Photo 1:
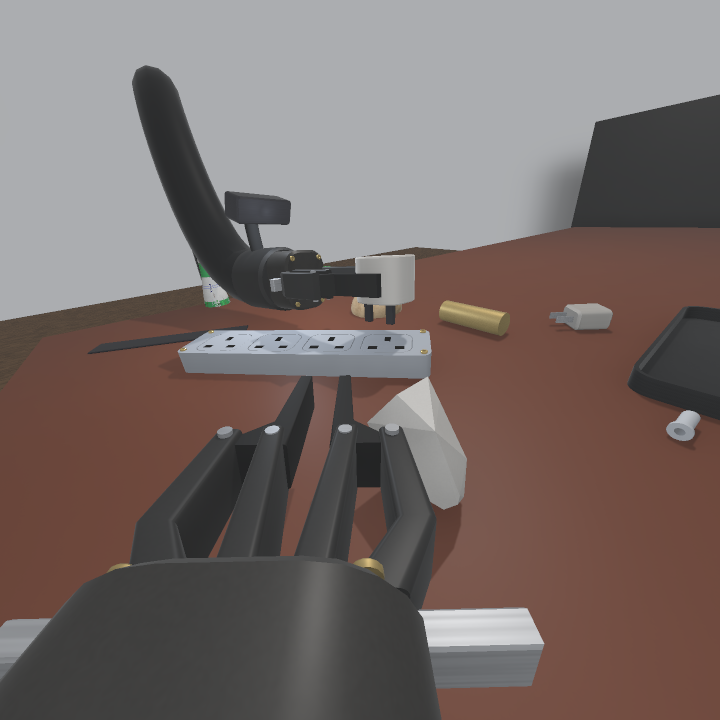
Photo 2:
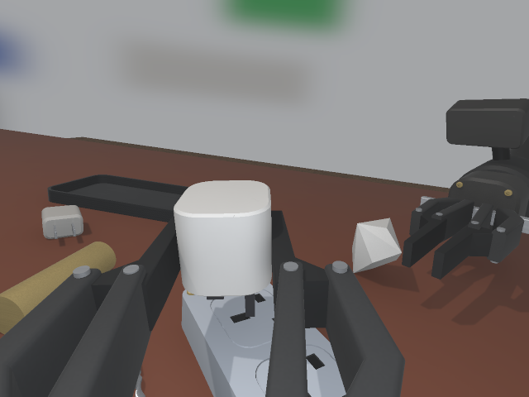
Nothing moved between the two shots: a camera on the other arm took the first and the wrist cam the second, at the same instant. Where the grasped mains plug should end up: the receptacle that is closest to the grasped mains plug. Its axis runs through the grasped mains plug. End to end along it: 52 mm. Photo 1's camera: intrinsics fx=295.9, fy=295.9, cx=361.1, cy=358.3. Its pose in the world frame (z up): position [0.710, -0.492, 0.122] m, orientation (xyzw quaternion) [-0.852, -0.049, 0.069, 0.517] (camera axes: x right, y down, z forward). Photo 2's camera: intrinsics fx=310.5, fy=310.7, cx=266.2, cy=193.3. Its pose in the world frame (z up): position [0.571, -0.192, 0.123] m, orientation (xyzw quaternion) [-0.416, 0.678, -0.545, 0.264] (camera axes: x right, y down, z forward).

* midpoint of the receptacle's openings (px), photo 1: [386, 342]
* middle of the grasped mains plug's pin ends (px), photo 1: [386, 320]
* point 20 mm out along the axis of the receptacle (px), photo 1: [386, 320]
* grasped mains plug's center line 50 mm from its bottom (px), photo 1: [384, 259]
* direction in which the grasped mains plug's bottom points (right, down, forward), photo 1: [0.05, 0.94, 0.34]
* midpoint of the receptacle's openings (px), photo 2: [253, 313]
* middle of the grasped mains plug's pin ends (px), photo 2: [231, 297]
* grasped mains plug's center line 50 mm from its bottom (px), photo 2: [225, 199]
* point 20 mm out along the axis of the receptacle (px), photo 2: [256, 279]
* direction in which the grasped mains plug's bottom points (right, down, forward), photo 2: [0.01, 0.94, 0.33]
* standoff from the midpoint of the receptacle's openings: 14.5 mm
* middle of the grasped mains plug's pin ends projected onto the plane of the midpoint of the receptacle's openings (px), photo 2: [229, 322]
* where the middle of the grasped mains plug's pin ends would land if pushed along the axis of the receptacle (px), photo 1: [386, 336]

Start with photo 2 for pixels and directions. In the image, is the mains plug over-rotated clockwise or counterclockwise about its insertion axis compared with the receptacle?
clockwise

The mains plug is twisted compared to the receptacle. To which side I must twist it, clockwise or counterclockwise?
Counterclockwise

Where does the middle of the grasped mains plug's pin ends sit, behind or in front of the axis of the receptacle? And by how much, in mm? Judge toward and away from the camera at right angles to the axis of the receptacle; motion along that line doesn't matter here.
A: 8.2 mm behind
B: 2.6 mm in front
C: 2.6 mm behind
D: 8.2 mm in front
D

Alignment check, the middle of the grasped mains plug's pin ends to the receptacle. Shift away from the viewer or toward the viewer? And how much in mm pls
away, 8.2 mm

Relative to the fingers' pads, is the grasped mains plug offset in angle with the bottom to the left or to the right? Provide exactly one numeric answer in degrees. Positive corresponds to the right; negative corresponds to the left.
0

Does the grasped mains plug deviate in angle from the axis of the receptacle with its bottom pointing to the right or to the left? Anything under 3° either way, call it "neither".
right

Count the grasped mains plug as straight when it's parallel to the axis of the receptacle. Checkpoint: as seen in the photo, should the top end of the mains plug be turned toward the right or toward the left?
right

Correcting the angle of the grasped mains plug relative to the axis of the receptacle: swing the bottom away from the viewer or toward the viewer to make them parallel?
toward

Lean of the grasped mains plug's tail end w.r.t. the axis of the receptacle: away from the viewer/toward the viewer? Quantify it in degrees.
toward, 4°

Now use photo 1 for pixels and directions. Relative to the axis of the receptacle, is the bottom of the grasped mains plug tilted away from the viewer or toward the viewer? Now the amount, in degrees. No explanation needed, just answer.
toward, 7°
